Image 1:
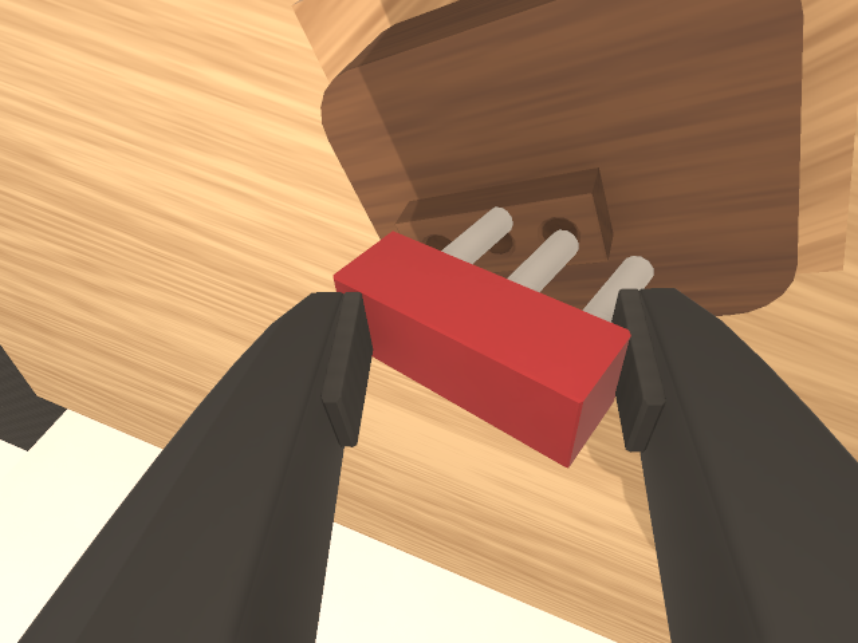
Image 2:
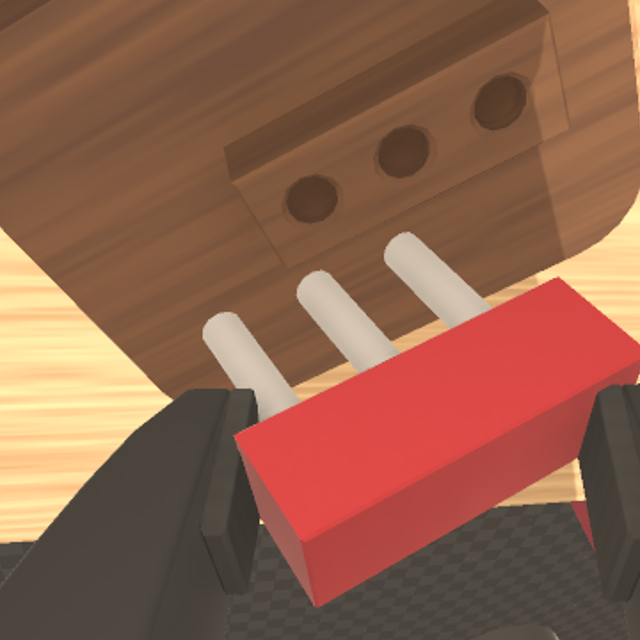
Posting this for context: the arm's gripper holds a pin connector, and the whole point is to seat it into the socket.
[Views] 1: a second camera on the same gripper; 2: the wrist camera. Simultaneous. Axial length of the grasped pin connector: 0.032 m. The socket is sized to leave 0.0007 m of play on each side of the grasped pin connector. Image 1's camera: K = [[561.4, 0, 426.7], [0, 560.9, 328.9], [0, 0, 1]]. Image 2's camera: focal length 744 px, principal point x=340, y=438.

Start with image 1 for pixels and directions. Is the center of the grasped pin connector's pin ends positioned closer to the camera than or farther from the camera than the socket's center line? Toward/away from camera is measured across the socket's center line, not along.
Closer

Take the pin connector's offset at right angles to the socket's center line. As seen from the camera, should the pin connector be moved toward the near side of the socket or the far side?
far

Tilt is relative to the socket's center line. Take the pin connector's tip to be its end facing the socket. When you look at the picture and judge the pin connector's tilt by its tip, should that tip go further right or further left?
The tip should go further left.

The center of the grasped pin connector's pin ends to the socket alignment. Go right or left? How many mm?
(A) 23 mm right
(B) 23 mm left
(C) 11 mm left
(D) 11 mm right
C

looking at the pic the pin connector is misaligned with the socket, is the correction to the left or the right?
to the left

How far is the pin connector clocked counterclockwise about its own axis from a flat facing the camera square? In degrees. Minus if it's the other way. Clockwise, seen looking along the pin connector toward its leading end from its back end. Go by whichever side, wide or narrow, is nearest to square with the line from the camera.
+29

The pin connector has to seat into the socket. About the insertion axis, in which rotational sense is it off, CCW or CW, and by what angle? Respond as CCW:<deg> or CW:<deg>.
CW:19
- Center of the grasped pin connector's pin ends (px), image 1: x=565, y=243
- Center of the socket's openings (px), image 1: x=495, y=243
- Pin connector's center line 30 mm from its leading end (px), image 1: x=453, y=356
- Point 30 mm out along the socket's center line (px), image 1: x=445, y=361
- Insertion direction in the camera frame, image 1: [0.33, -0.70, 0.63]
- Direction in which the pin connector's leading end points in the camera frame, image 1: [0.62, -0.57, 0.54]
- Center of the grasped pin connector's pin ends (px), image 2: x=314, y=288
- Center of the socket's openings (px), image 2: x=405, y=156
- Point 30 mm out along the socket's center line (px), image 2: x=491, y=325
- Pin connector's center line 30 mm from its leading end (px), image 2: x=467, y=465
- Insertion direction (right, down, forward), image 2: [-0.20, -0.75, 0.63]
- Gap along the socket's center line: 9 mm
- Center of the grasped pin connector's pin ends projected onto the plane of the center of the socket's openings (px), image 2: x=301, y=244
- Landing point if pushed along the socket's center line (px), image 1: x=574, y=211
